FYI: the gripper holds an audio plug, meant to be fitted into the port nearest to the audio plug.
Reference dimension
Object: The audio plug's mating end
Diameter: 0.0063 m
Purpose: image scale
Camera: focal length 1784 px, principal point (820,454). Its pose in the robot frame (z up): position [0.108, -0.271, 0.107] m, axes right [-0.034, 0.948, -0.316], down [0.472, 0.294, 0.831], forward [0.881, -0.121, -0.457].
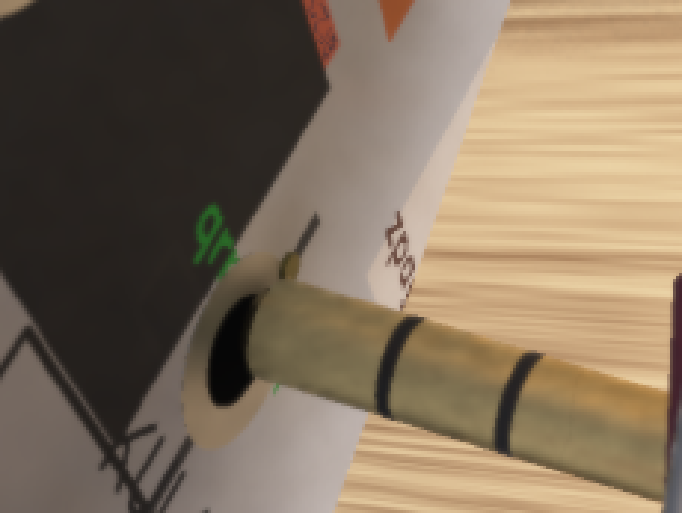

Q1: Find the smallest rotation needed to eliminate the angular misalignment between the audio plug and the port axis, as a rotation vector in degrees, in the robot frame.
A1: [1, 0, 0]

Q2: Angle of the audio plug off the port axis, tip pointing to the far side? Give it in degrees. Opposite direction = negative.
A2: 0

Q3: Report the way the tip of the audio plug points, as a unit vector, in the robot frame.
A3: [0.00, -1.00, 0.01]

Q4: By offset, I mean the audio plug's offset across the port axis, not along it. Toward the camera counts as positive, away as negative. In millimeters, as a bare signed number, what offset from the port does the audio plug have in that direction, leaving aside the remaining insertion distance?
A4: -1.4

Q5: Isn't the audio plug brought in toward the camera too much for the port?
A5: No

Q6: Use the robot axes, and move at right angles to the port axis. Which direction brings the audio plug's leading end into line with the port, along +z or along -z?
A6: +z
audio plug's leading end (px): (260,324)
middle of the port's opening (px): (237,350)
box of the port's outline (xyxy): [205, 293, 268, 407]
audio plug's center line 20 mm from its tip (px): (571,419)
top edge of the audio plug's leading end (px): (271,289)
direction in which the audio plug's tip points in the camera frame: [-0.95, -0.29, 0.11]

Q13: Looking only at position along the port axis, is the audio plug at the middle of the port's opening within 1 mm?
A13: yes
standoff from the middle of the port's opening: 0.2 mm
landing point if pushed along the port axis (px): (258,323)
